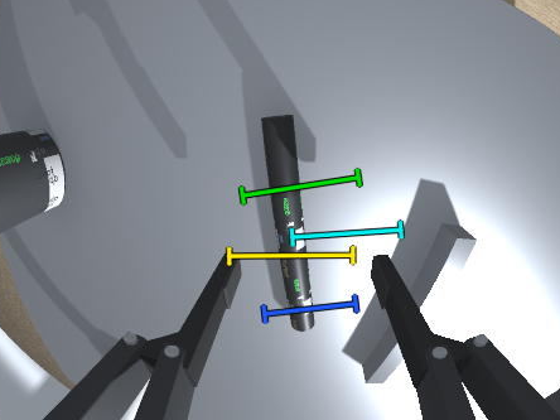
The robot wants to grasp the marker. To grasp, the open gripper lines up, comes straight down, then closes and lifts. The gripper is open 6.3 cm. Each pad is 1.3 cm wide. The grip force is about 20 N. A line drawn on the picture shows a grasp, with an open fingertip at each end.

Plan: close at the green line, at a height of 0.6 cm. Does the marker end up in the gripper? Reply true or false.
true
